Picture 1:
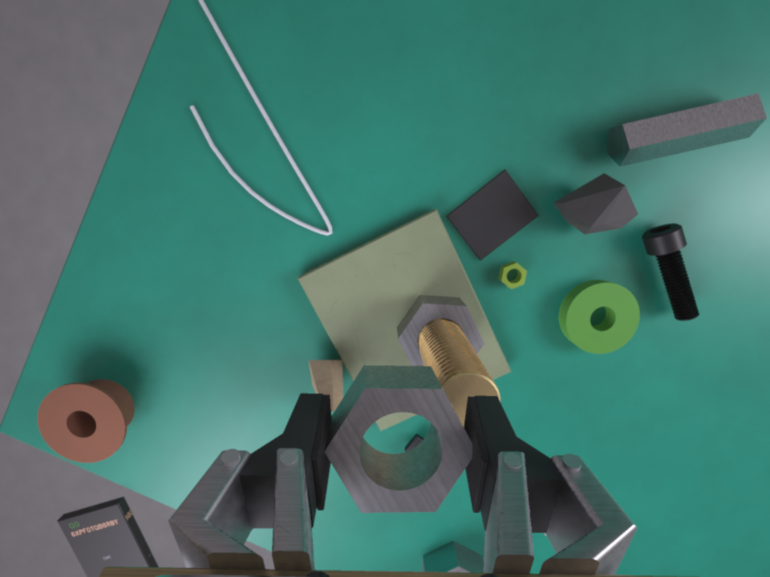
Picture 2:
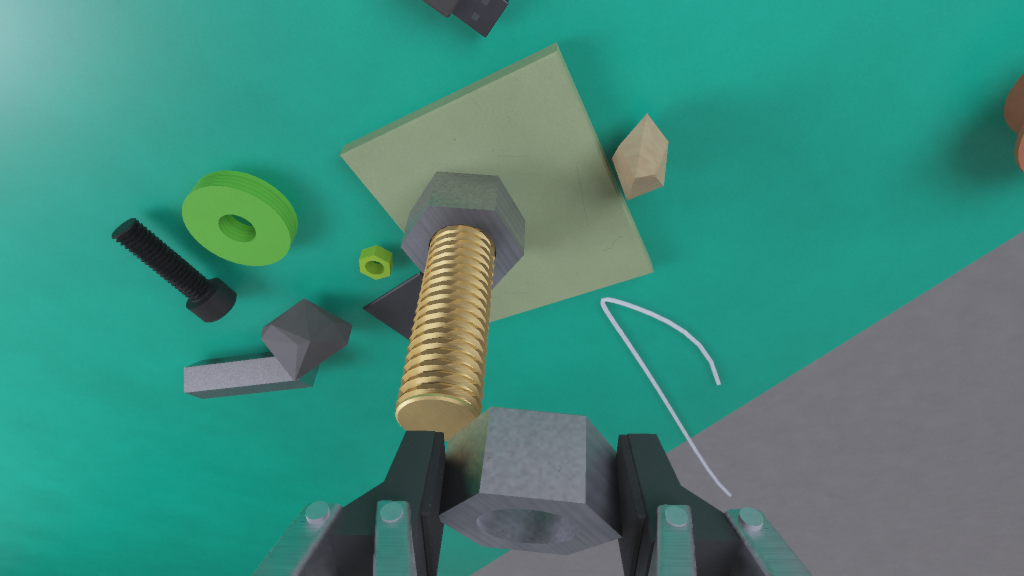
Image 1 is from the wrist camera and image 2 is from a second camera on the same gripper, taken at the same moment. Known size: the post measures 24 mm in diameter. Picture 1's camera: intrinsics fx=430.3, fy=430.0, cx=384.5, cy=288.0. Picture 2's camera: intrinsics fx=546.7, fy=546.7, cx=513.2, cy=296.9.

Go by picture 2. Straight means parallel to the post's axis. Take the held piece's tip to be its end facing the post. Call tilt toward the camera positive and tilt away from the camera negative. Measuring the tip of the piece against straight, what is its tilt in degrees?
+3°

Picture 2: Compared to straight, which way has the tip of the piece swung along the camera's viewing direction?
Toward the camera

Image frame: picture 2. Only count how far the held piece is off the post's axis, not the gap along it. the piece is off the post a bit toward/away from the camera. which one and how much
toward, 4 mm

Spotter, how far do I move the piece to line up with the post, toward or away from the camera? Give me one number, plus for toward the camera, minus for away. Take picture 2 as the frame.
-4 mm

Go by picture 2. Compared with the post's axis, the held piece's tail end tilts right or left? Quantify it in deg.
left, 3°

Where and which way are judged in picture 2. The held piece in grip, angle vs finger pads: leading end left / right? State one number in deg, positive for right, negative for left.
4
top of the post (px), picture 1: [468, 403]
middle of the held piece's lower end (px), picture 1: [395, 420]
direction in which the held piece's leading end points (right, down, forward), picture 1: [-0.07, -0.15, 0.99]
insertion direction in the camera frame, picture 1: [-0.01, -0.20, 0.98]
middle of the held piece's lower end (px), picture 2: [533, 446]
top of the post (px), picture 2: [437, 421]
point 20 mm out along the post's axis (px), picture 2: [427, 492]
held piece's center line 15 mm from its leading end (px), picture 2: [529, 504]
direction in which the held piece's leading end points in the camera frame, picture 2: [0.09, -0.76, 0.64]
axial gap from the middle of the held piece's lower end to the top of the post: 8 mm
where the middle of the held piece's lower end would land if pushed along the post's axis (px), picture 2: [533, 419]
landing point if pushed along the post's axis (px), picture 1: [394, 409]
